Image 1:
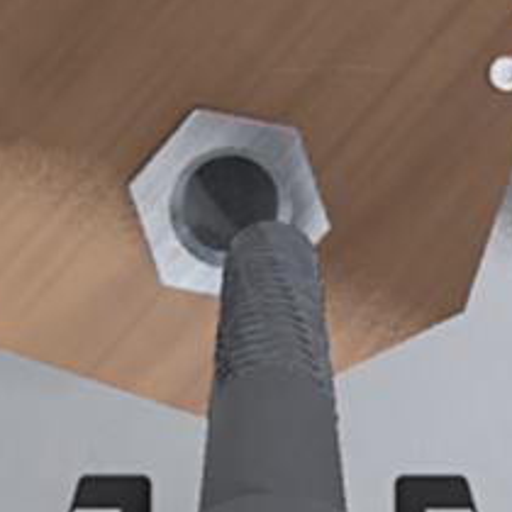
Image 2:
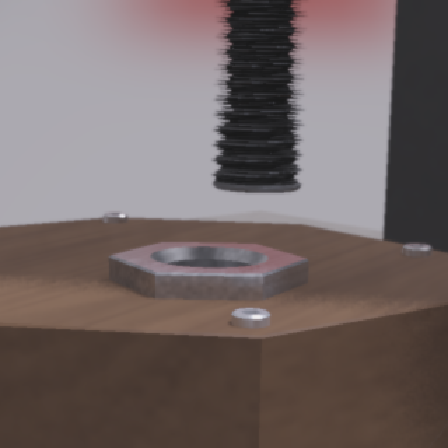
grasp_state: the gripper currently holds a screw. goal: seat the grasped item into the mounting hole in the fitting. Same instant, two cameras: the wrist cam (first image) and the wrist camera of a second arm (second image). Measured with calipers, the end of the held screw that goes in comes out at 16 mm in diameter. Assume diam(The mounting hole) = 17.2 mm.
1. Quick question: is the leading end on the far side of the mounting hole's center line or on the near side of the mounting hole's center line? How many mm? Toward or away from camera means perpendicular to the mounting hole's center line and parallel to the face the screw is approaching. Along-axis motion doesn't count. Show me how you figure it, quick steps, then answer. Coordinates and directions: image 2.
Image 2: leading end at [256, 188], mounting hole at [209, 256]
Image 1: leading end at [271, 267], mounting hole at [230, 208]
Let g be the gap along the axis, d the offset away from image 2's camera, and s the offset to the right in image 2
s ≈ 8.1 mm
In image 2 it looks 12.0 mm out along the axis: 0.98 g + 0.18 d = 12.0
In image 1 it looks 8.2 mm out along the axis: 0.35 g - 0.93 d + 0.1 s = 8.2
Solving: g = 12.8 mm, d = -3.1 mm
=> Near side, 3.1 mm
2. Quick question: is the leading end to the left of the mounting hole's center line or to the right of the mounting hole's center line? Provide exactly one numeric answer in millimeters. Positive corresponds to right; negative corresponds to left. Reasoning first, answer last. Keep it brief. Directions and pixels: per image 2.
Leading end at [256, 188], mounting hole at [209, 256]
Gap along the axis ≈ 12.8 mm
Pushed straight in, it lands at [254, 260]
Its miss has a component of 45.6 px right
Scale that way ≈ 5.62 px/mm
Offset = 45.6 / 5.62 = 8.1 mm
=> 8.1
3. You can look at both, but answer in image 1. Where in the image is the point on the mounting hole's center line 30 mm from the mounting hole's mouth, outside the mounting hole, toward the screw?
[221, 284]
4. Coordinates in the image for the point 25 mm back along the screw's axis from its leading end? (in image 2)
[260, 38]
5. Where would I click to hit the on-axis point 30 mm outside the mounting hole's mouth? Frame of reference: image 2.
[211, 84]
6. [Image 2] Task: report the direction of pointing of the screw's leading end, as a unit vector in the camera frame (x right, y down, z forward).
[-0.03, 0.96, 0.28]
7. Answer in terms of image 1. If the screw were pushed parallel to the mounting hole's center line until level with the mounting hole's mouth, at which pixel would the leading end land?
[271, 235]
